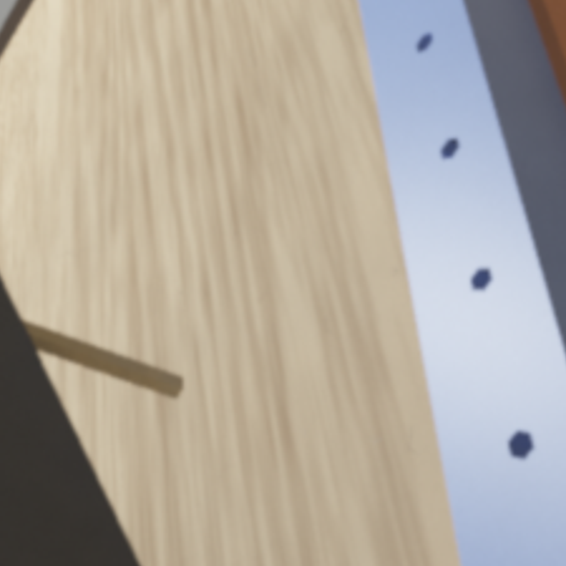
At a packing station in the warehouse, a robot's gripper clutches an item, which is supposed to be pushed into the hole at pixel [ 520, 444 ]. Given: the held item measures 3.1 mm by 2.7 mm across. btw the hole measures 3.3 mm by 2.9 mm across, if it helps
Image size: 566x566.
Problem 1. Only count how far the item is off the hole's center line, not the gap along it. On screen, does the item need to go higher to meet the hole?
Yes
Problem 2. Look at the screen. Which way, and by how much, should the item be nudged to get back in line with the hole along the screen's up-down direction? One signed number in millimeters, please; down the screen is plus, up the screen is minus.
-7 mm
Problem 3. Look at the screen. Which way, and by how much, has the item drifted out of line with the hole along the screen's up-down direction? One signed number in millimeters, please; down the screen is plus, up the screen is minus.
+7 mm
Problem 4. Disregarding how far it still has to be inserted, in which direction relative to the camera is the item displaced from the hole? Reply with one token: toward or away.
away
